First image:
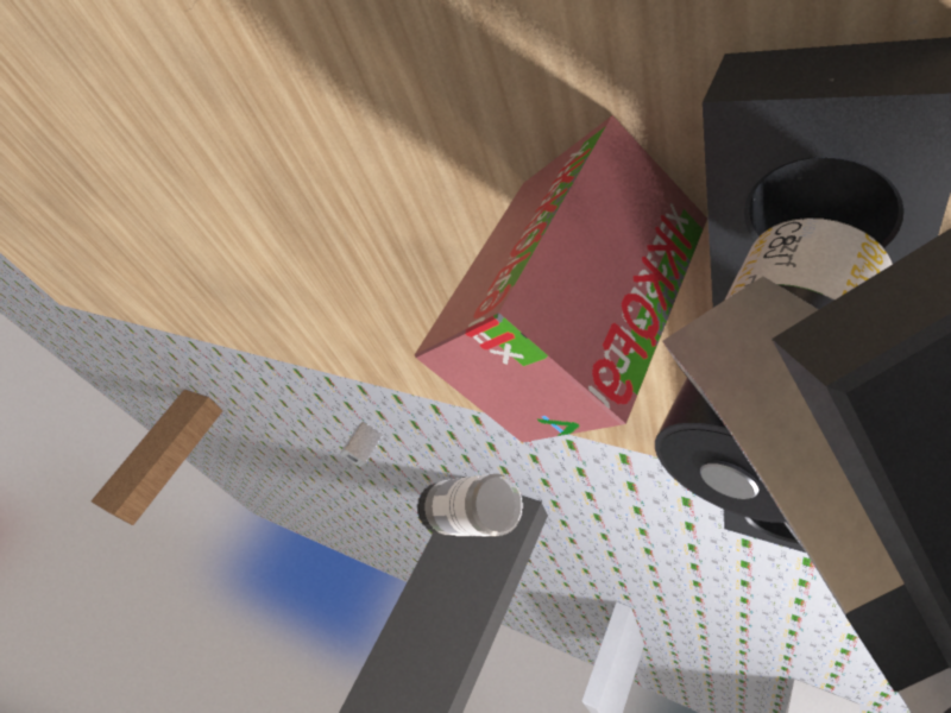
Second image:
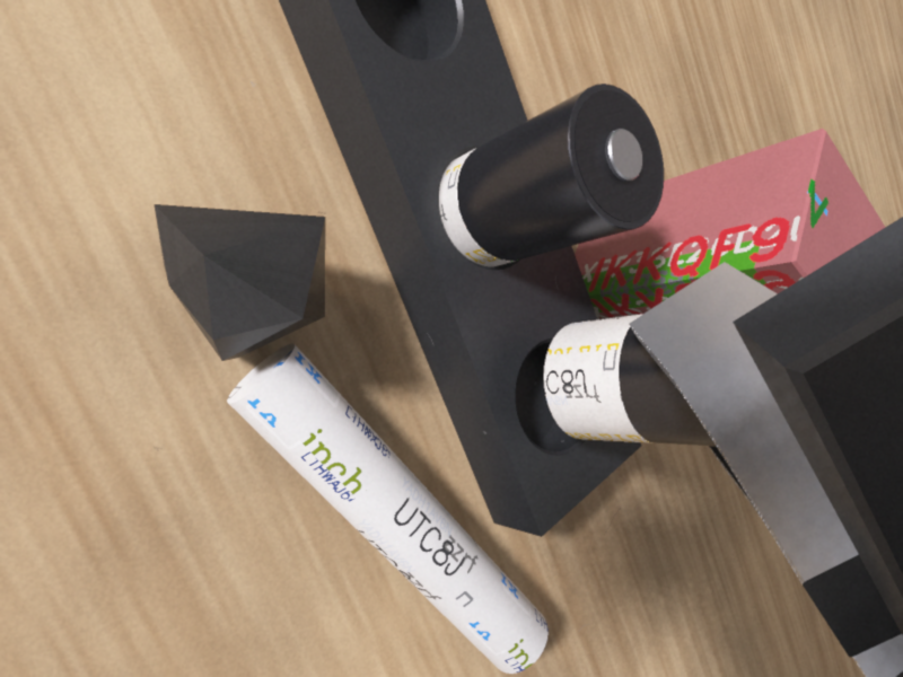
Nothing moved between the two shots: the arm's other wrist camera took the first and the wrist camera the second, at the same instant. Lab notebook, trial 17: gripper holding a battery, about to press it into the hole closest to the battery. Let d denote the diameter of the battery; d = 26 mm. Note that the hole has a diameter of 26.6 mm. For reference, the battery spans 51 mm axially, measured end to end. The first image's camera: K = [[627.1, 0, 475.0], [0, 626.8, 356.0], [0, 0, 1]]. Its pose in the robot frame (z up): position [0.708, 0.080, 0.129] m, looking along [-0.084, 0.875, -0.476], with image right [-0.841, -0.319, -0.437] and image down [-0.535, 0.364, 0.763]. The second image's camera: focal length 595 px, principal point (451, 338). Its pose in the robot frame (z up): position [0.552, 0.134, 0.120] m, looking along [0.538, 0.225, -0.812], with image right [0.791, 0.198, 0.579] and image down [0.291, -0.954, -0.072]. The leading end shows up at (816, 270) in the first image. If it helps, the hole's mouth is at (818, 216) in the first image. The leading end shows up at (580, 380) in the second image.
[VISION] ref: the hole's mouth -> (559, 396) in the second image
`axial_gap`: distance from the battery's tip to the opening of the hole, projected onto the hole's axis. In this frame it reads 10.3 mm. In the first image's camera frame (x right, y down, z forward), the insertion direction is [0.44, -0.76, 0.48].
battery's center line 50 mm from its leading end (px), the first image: (730, 476)
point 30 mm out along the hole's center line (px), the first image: (789, 327)
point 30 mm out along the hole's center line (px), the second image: (668, 397)
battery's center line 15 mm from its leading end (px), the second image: (640, 378)
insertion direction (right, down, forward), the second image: [-0.58, 0.07, 0.81]
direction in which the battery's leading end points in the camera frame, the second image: [-0.65, 0.08, 0.75]
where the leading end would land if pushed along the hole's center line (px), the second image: (548, 381)
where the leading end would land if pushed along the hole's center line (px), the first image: (825, 235)

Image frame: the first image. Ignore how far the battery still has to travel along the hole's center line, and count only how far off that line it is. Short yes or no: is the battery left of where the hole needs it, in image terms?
No

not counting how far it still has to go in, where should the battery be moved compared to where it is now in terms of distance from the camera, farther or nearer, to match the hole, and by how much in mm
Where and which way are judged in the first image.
nearer, 5 mm

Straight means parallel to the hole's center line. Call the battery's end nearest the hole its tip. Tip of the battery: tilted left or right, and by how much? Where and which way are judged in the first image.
Right by 6°
